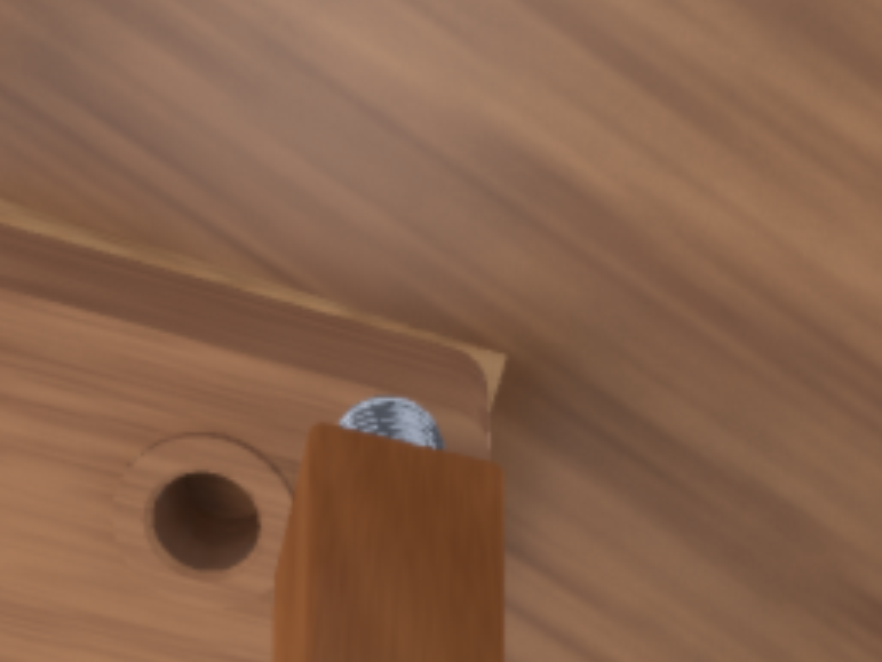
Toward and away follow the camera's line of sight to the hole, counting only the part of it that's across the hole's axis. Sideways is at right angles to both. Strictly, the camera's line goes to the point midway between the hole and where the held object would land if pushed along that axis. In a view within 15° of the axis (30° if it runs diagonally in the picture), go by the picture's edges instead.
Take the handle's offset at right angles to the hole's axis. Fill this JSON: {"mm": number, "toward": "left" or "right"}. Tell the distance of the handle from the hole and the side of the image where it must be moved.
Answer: {"mm": 21.6, "toward": "left"}
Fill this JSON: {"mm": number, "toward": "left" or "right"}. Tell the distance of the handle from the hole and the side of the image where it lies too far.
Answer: {"mm": 21.6, "toward": "right"}
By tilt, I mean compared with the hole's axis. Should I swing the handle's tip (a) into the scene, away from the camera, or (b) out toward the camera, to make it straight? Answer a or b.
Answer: a
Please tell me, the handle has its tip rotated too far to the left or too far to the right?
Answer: Too far to the left.
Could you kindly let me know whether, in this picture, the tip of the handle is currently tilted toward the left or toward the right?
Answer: The tip is tilted toward the left.
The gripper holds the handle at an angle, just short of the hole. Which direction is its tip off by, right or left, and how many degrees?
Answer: Left, 5.0 degrees
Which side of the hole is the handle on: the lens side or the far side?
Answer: the lens side
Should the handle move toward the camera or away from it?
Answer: away
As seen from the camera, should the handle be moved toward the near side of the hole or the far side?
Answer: far
